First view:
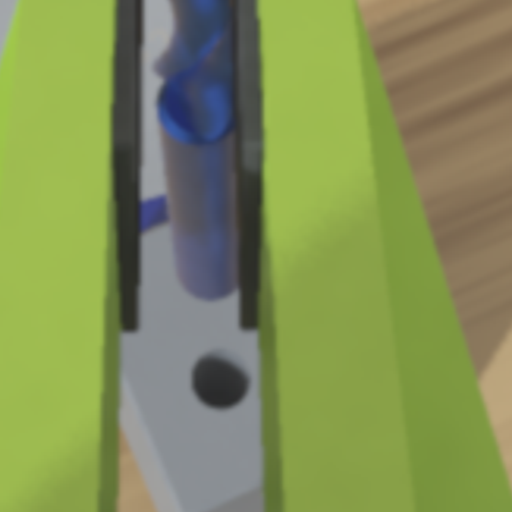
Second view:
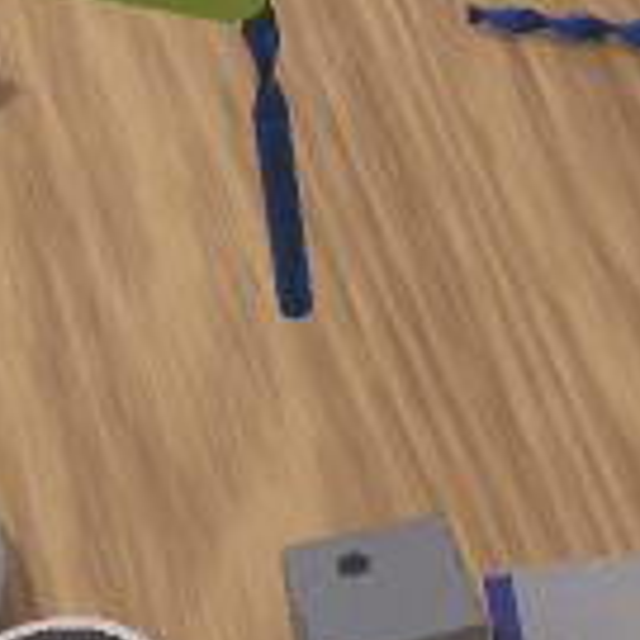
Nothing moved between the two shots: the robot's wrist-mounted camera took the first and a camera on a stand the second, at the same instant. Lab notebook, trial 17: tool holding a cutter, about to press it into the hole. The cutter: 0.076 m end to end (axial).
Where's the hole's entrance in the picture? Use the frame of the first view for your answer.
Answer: (220, 379)
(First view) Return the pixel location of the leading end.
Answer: (211, 267)
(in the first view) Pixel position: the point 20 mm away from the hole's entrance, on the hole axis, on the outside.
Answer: (223, 322)
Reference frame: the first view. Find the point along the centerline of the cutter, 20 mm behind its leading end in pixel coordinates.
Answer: (205, 178)
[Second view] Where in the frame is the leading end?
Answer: (296, 310)
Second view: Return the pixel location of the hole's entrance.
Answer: (353, 564)
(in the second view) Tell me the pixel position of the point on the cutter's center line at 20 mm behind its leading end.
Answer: (281, 198)
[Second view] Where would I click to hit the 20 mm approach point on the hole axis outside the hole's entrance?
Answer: (340, 468)
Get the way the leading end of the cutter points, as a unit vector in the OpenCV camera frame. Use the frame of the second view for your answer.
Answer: [0.05, 0.68, 0.73]
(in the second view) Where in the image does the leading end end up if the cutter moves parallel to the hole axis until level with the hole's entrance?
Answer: (331, 558)
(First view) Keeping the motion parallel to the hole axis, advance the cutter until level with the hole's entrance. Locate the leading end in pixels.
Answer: (207, 419)
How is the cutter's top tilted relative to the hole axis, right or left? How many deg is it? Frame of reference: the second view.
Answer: 1 deg right
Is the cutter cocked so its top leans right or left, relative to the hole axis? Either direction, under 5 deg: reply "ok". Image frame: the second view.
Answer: ok
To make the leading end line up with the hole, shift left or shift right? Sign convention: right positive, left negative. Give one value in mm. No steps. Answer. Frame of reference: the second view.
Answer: 3.4
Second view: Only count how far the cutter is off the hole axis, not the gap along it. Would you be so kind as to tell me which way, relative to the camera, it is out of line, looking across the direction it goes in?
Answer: Away from the camera
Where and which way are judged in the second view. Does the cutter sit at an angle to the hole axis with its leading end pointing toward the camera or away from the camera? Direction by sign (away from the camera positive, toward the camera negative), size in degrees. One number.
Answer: -1
